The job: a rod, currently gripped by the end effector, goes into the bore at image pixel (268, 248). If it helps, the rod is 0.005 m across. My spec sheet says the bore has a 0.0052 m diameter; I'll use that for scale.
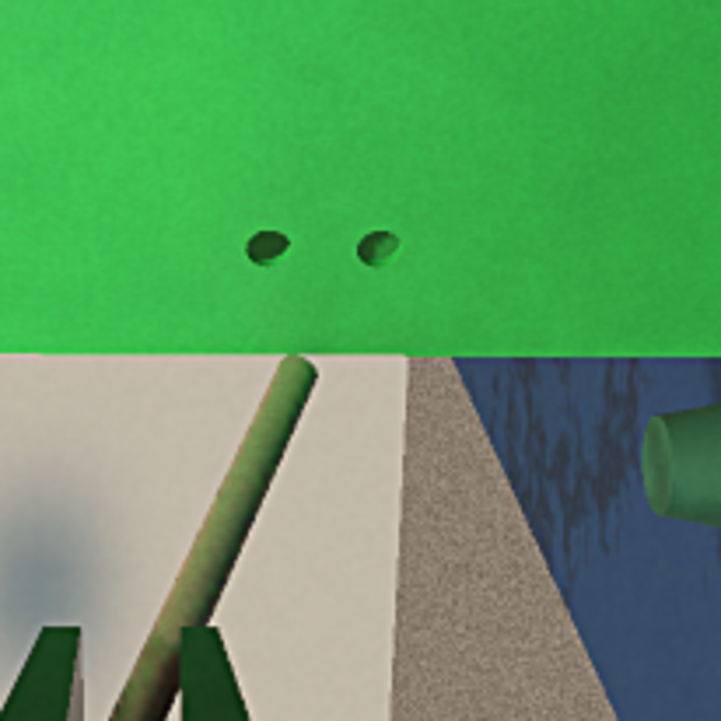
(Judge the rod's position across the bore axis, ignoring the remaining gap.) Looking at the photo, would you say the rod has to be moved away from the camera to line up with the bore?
No

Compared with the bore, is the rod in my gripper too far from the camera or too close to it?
It's too far from the camera.

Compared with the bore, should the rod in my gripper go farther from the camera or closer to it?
It should go closer to the camera.

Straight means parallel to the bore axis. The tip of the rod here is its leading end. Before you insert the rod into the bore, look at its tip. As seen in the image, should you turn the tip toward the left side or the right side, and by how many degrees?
The left side, 20 degrees

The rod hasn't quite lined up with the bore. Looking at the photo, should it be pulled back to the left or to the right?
It should be pulled back to the left.

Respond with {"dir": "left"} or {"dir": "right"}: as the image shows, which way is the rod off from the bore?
{"dir": "right"}

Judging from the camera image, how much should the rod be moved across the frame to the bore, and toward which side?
2.3 mm toward the left
